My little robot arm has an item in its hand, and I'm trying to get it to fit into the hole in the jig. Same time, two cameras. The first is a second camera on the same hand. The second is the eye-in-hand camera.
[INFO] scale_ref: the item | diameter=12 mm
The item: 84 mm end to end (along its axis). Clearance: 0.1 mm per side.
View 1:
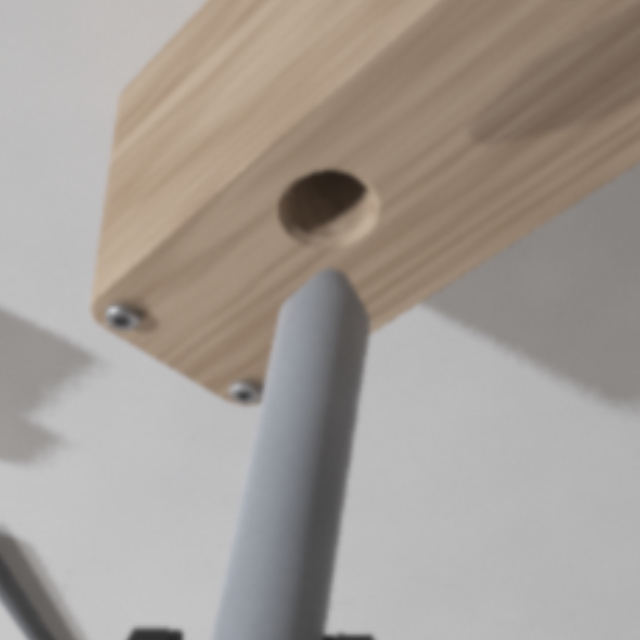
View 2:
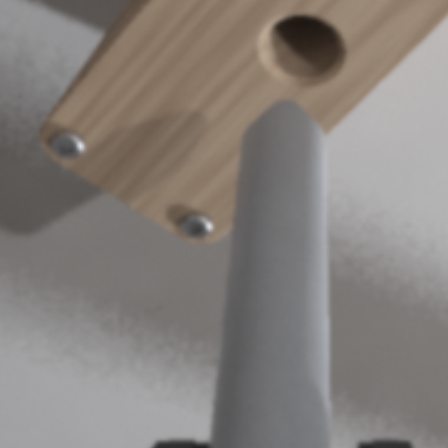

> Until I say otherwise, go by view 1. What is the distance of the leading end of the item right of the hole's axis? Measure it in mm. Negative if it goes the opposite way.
0

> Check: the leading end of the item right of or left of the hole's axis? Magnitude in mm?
0 mm

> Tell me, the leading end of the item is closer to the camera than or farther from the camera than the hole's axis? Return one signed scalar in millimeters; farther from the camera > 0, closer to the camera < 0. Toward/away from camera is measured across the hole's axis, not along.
-2

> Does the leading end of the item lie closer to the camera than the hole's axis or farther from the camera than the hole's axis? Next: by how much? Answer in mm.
Closer, 2 mm

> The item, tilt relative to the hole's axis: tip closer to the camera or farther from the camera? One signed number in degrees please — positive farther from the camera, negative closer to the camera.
4

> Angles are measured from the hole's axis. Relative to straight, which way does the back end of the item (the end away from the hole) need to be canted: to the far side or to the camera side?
Far side
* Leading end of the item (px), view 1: x=331, y=284
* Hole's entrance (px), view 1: x=328, y=210
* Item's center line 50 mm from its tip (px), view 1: x=275, y=599
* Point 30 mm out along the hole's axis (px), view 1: x=328, y=376
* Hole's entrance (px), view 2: x=302, y=50
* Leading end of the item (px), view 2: x=285, y=113
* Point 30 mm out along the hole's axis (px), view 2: x=268, y=160
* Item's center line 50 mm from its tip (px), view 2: x=272, y=402
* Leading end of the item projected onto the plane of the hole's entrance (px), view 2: x=301, y=60
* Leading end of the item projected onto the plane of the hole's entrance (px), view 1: x=331, y=200

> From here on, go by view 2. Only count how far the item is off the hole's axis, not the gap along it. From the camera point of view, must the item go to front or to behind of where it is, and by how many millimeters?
To front, 2 mm

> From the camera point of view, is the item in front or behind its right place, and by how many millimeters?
Behind, 2 mm
